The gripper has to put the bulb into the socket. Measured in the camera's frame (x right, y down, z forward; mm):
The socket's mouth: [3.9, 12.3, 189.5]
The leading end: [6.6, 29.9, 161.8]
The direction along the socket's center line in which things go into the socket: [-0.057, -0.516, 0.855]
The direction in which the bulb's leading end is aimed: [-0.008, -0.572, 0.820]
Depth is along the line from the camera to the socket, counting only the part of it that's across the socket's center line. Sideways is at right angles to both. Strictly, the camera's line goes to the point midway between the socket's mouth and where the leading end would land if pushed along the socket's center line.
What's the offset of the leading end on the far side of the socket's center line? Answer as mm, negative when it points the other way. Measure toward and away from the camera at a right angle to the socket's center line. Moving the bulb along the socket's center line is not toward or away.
0.8

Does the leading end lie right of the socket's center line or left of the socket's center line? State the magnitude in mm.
0.7 mm right

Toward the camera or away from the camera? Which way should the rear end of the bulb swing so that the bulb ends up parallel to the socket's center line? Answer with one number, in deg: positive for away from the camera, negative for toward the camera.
-3.4

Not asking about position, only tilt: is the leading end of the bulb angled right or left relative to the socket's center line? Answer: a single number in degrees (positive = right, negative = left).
3.2
